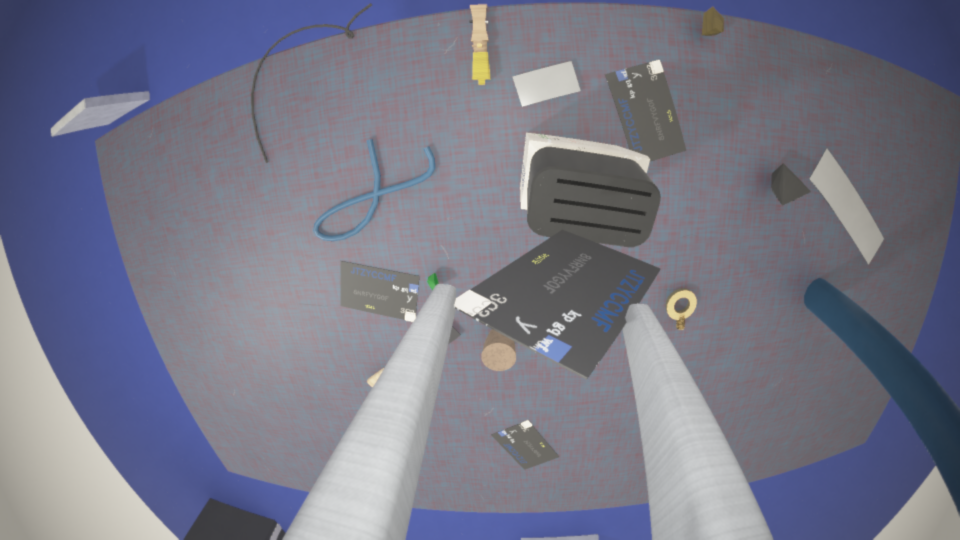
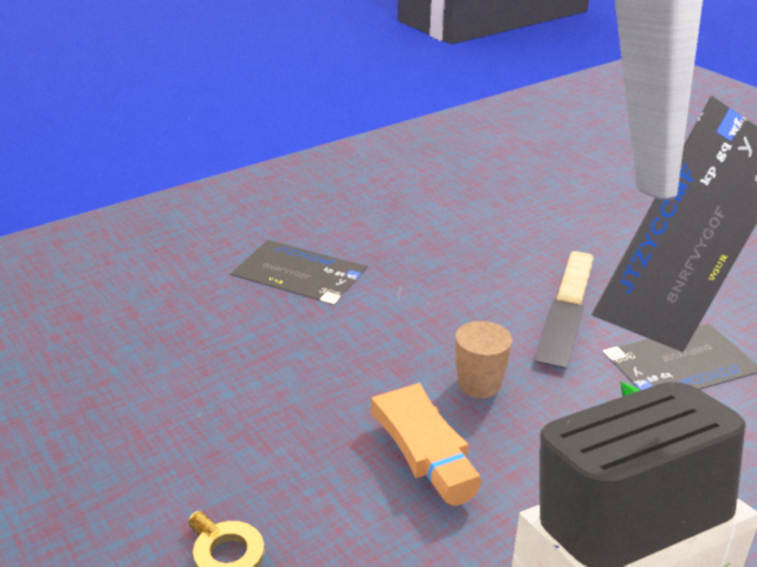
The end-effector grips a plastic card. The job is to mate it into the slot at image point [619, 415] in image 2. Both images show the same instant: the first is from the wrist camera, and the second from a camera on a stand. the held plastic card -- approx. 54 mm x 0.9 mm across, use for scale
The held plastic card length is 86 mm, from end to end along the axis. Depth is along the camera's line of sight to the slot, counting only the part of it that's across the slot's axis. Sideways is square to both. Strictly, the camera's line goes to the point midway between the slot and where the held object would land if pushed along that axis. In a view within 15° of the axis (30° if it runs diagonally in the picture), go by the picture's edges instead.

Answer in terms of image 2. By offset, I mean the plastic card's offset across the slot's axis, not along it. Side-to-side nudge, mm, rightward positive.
-5.9 mm
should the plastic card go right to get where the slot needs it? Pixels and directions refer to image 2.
no
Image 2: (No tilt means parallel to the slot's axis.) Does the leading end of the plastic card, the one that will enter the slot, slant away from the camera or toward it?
toward
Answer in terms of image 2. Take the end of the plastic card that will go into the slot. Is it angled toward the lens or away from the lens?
Toward the lens
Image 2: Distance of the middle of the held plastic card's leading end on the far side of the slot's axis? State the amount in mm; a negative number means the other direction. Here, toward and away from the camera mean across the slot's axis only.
-4.9
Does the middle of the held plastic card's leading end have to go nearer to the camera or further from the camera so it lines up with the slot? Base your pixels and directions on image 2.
Further
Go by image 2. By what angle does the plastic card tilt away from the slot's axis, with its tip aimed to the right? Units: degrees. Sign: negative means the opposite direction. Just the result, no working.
-25
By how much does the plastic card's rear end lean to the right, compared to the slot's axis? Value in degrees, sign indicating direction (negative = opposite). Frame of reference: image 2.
25
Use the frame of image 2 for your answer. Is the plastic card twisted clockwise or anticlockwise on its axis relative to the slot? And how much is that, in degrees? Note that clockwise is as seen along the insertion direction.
1 degree anticlockwise
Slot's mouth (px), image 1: (596, 225)
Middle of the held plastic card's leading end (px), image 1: (610, 248)
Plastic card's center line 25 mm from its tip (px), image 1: (590, 267)
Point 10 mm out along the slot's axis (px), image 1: (599, 233)
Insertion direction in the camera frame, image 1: [0.11, -0.56, 0.82]
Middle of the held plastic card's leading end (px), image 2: (639, 334)
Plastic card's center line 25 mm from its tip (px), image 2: (671, 275)
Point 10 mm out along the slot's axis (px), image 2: (620, 394)
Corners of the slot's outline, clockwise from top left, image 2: (559, 434), (671, 395), (676, 398), (563, 438)
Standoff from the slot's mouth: 39.3 mm
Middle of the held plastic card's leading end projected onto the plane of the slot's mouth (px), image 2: (634, 423)
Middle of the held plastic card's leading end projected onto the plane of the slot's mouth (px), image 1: (597, 213)
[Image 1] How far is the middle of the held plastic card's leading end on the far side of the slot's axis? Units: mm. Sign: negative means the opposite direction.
-7.2
